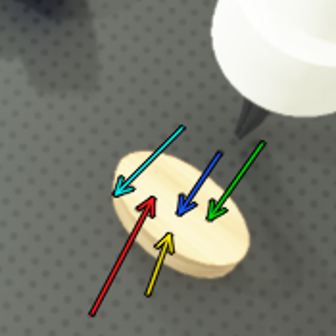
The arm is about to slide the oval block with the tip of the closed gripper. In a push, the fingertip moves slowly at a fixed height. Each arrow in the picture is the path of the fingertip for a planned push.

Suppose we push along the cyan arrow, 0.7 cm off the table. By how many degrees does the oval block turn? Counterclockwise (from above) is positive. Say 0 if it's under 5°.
30
